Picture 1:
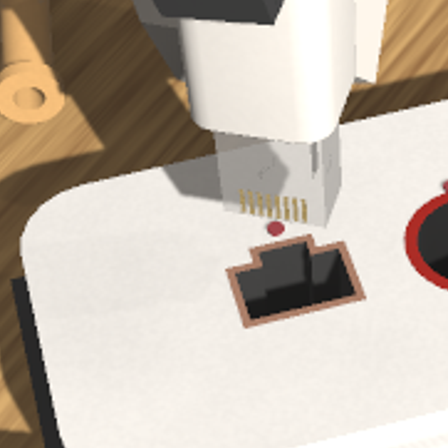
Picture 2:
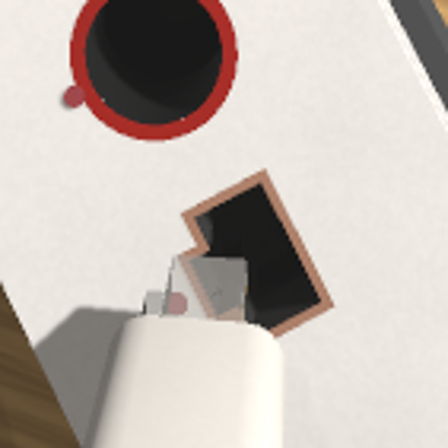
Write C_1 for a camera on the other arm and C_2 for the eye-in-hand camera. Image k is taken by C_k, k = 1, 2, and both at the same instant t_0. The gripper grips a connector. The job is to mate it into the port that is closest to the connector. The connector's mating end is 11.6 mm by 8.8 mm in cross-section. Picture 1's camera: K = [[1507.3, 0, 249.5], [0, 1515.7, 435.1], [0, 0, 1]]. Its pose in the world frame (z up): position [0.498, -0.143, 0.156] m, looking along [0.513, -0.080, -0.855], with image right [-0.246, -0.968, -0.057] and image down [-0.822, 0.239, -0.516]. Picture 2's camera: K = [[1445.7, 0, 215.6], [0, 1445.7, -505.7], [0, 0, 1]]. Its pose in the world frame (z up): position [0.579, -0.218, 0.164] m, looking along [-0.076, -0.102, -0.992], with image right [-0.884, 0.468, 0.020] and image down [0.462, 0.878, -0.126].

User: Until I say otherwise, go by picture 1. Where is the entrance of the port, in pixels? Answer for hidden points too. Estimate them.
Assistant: [295, 283]
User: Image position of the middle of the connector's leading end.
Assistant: [283, 199]
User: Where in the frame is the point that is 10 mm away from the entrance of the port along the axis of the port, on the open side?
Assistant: [290, 222]
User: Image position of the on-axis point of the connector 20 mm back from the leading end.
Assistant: [270, 55]
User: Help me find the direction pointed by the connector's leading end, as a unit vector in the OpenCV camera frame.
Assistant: [0.08, 0.59, 0.80]
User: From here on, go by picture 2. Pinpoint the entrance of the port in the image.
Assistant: [257, 259]
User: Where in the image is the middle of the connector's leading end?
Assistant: [206, 323]
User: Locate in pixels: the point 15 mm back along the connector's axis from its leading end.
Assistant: [194, 415]
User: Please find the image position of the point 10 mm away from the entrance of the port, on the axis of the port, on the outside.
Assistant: [255, 308]
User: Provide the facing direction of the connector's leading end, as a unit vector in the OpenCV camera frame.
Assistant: [0.06, 0.08, 0.99]
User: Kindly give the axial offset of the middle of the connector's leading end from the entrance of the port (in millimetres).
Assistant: 8.7 mm
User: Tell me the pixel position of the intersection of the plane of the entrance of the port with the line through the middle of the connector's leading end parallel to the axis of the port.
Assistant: [211, 279]
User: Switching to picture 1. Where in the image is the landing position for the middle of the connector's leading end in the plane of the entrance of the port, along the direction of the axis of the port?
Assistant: [287, 252]
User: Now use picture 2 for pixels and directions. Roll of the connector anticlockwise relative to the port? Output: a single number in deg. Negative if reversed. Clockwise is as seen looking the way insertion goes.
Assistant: -31
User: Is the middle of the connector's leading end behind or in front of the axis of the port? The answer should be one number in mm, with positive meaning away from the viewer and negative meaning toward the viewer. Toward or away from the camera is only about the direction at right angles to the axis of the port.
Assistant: 2.2
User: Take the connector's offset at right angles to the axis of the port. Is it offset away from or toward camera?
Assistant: Away
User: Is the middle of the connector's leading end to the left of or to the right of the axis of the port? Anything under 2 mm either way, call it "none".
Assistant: left
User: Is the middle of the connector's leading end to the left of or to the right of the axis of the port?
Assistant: left
